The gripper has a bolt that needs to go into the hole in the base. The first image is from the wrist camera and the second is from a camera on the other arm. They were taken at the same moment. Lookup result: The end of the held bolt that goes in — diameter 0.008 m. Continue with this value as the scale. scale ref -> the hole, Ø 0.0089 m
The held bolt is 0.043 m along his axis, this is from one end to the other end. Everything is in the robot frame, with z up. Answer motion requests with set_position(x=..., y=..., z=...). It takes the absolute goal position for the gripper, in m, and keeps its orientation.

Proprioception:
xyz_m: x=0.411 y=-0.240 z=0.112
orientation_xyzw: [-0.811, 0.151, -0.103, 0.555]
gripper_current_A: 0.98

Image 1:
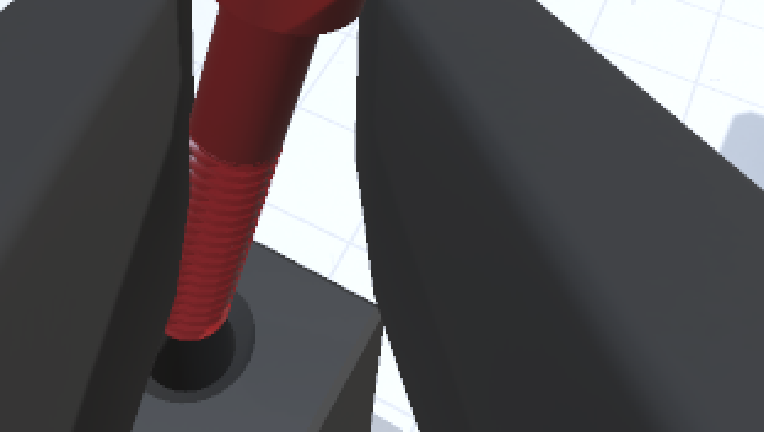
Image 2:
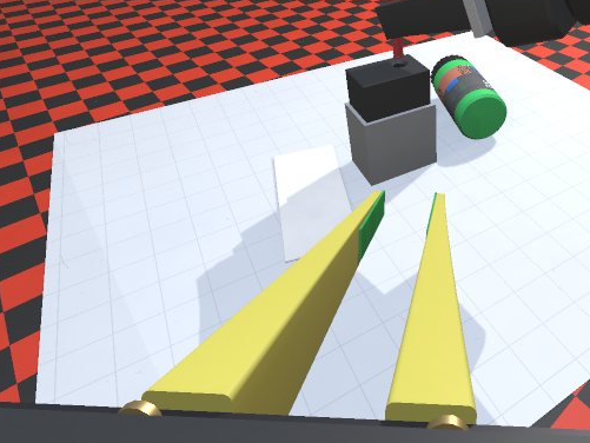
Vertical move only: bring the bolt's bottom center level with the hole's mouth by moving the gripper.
set_position(x=0.411, y=-0.240, z=0.107)
